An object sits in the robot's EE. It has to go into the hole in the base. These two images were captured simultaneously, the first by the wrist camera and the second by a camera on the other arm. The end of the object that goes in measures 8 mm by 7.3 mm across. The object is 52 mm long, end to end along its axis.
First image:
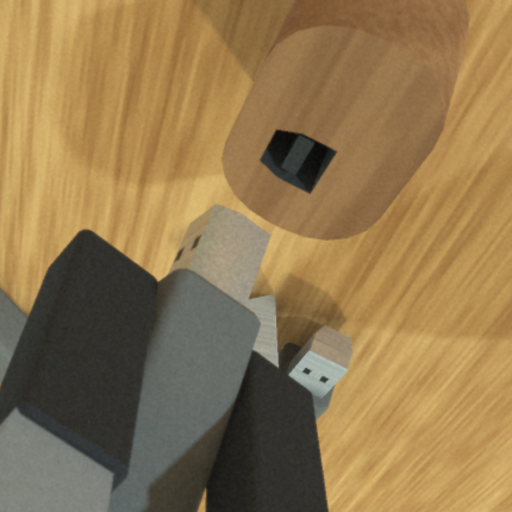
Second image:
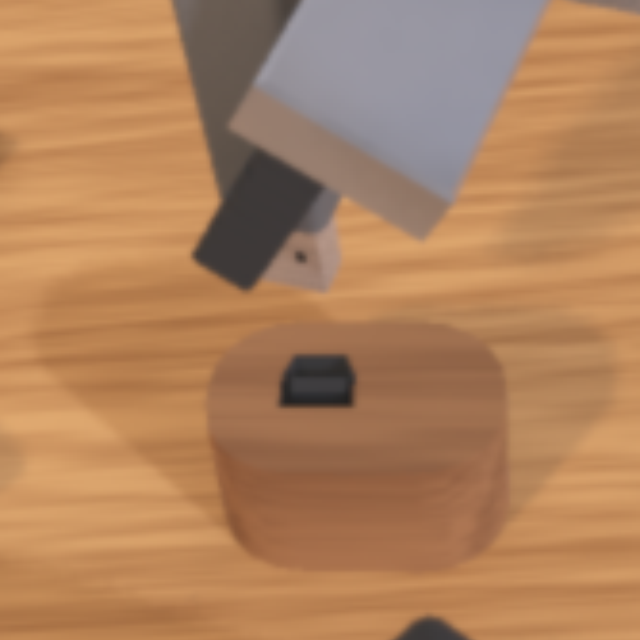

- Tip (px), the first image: (227, 229)
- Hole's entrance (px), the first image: (295, 159)
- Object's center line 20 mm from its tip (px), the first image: (172, 370)
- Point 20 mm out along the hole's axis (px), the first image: (248, 271)
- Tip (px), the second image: (305, 263)
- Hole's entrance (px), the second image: (318, 380)
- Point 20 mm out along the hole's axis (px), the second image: (302, 262)
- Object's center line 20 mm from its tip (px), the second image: (279, 139)
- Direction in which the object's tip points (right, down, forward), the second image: [0.17, 0.62, 0.76]
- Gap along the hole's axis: 15.4 mm
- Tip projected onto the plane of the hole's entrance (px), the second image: (316, 353)
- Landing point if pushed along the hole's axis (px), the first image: (265, 147)
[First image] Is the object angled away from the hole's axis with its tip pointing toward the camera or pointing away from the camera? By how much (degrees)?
3° toward
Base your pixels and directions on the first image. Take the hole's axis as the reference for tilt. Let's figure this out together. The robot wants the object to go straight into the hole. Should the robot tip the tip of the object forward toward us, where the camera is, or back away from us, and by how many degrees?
Back away from us, 3 degrees.
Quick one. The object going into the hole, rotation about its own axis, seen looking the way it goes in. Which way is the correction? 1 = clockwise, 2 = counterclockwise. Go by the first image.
2
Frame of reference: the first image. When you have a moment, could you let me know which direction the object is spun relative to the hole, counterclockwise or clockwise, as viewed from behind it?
Clockwise
